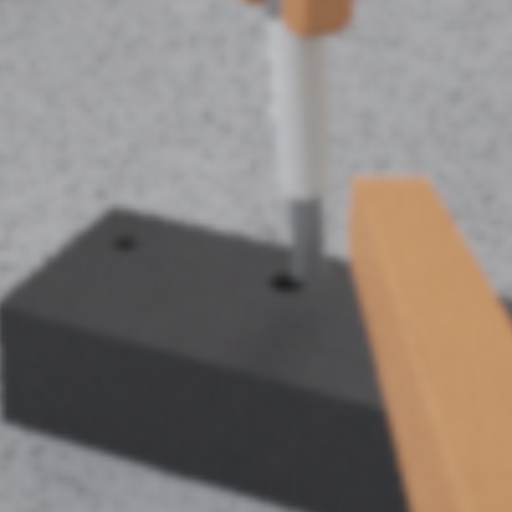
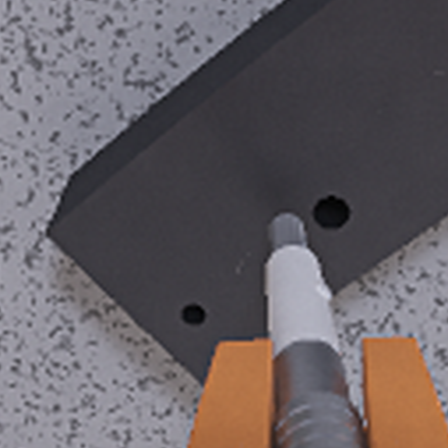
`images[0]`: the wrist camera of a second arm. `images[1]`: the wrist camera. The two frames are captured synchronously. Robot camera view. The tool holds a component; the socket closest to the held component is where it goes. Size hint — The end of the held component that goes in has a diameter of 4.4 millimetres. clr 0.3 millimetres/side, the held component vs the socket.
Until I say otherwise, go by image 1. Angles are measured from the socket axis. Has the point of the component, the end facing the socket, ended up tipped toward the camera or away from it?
Toward the camera

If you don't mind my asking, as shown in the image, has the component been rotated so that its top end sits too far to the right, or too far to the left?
Its top end sits 5° too far to the left.

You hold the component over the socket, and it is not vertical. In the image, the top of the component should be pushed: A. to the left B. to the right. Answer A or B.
B

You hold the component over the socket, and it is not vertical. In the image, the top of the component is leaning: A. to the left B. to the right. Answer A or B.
A

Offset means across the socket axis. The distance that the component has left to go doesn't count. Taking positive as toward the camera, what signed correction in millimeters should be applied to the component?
-5.2 mm

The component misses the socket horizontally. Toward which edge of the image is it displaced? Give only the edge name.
right
